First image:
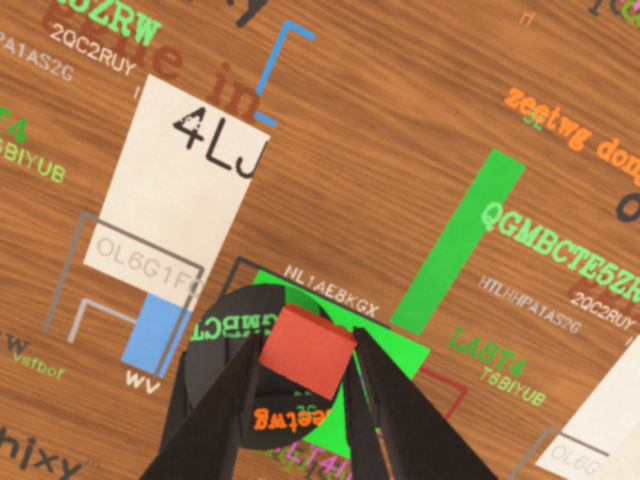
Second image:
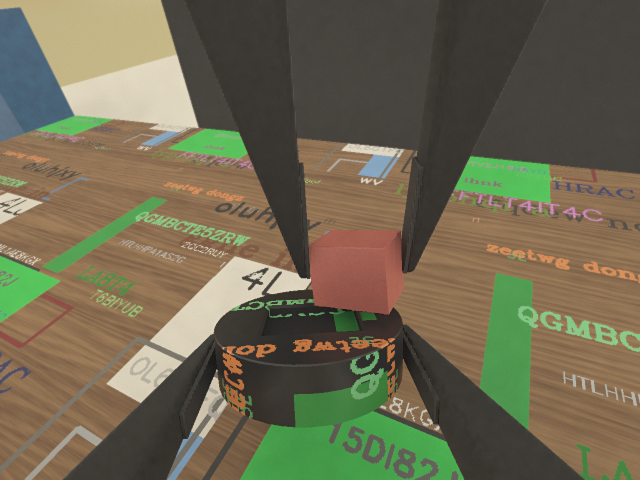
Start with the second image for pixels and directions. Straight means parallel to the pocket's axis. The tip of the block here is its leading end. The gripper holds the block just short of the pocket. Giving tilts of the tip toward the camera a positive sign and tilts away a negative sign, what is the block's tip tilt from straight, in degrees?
-7°
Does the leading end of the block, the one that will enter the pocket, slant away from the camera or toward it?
away
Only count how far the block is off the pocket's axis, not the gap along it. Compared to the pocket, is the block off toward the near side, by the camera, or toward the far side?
Toward the far side, 7 mm.
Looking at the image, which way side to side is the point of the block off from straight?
Right
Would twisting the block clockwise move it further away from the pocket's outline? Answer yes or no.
Yes
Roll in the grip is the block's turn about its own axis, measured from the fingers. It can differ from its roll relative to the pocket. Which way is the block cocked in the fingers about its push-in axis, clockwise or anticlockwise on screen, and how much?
clockwise, 29°
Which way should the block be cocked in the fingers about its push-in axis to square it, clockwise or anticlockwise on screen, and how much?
anticlockwise, 29°
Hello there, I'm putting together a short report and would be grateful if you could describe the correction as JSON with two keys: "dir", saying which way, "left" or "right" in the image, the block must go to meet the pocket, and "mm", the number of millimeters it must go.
{"dir": "left", "mm": 16}
